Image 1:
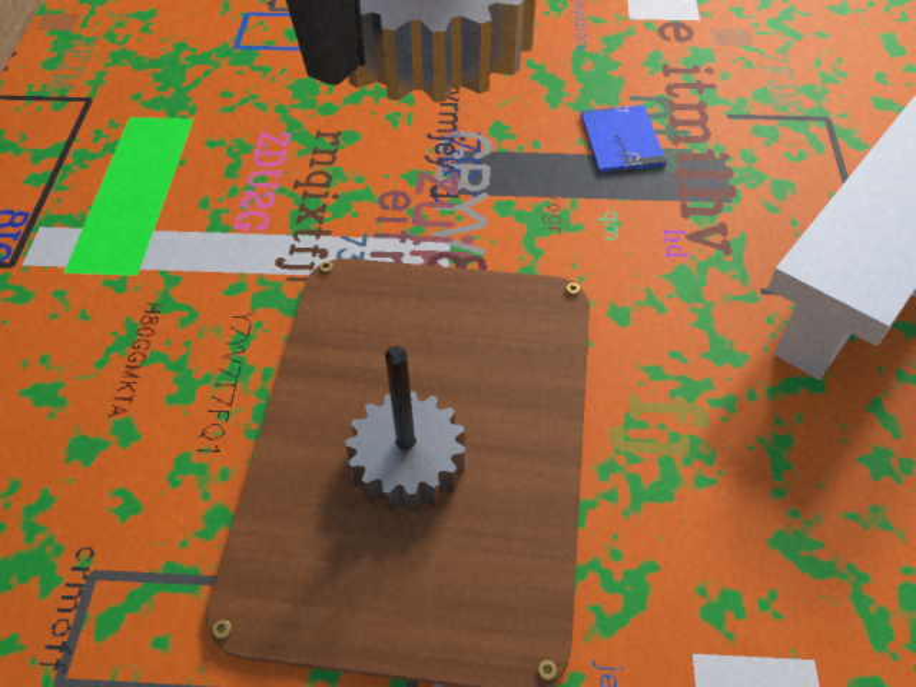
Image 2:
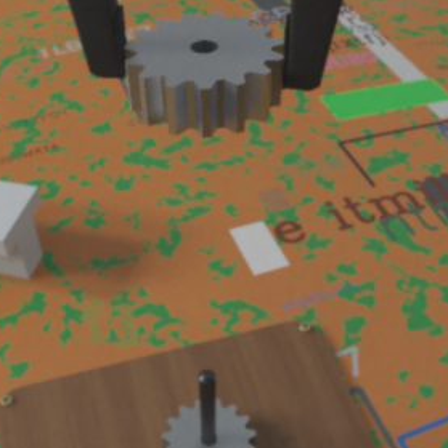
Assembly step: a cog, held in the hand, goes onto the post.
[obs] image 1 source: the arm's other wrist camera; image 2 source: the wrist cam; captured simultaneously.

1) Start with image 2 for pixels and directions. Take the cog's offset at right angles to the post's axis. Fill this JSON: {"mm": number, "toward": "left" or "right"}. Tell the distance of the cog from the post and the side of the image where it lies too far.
{"mm": 0.8, "toward": "right"}

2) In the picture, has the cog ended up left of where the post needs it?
No

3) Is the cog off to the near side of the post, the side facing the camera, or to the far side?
far

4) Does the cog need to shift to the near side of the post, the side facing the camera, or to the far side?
near
